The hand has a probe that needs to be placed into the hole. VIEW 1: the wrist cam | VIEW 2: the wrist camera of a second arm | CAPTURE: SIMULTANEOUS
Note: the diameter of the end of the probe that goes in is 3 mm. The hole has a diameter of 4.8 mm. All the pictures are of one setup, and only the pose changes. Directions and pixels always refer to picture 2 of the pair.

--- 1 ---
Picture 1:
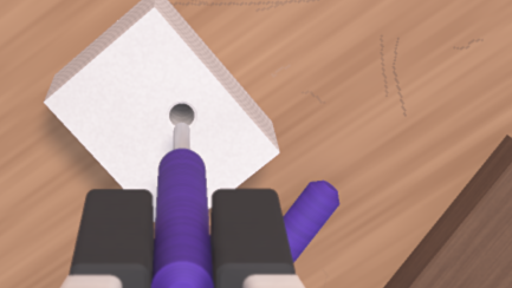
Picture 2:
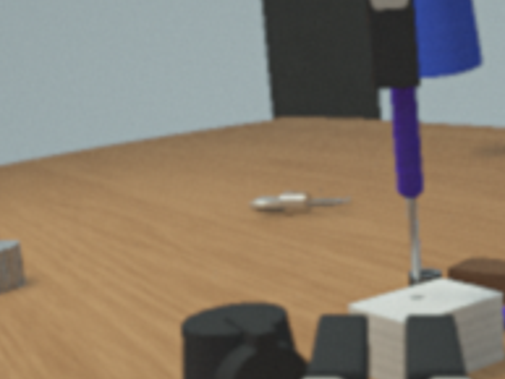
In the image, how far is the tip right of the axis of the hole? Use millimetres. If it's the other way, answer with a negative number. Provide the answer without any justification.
0

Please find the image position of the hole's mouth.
(418, 296)

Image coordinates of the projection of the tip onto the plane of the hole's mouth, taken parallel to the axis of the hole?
(418, 296)

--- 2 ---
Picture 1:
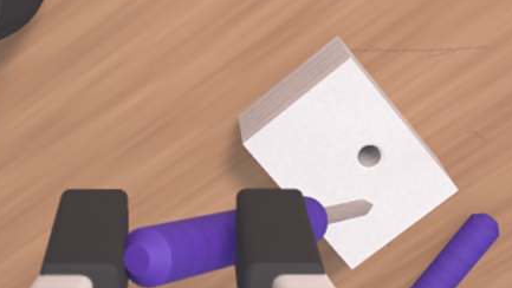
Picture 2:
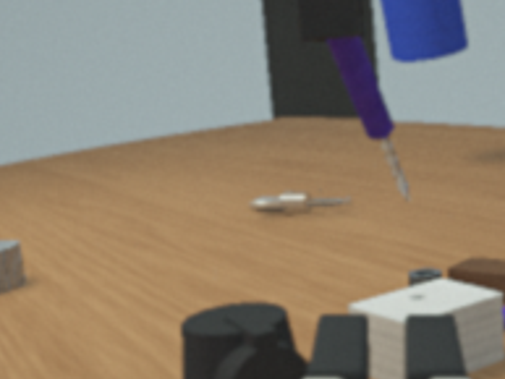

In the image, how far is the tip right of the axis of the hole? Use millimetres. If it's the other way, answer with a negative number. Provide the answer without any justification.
-1

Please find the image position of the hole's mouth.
(418, 296)

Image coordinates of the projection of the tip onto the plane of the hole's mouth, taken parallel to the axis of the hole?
(415, 300)

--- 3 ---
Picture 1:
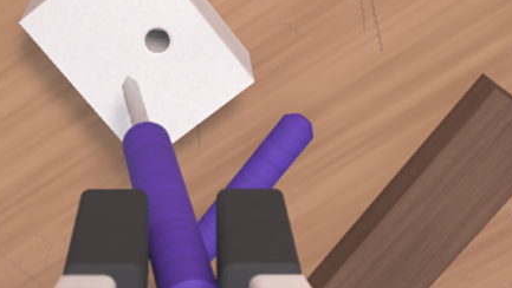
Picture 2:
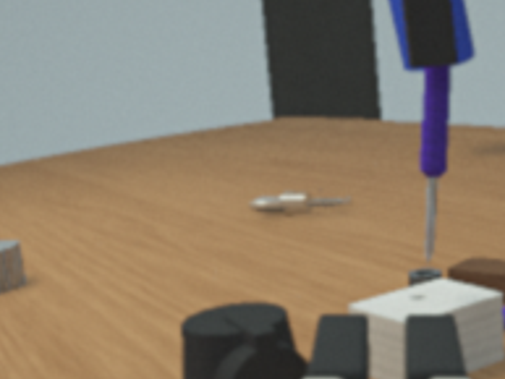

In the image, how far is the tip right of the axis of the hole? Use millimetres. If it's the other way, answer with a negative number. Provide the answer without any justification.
4

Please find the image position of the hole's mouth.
(418, 296)

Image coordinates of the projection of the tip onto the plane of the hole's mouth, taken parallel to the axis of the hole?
(430, 300)

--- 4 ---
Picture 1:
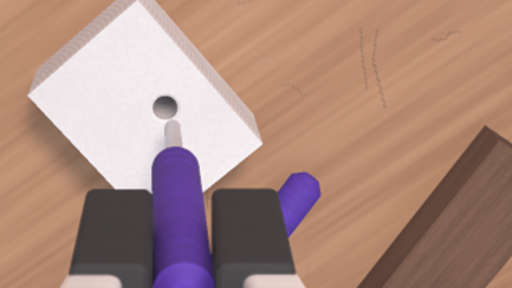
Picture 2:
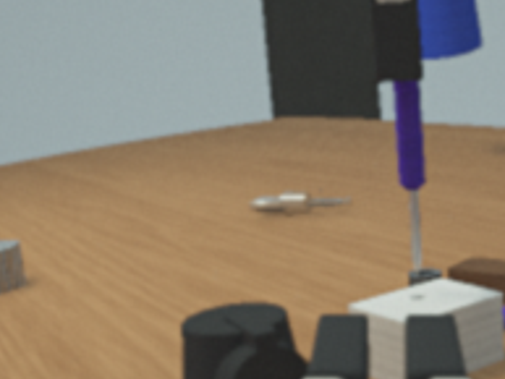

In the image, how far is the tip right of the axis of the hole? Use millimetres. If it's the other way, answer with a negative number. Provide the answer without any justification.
0

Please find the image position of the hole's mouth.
(418, 296)

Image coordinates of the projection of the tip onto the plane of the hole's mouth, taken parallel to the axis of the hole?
(419, 295)
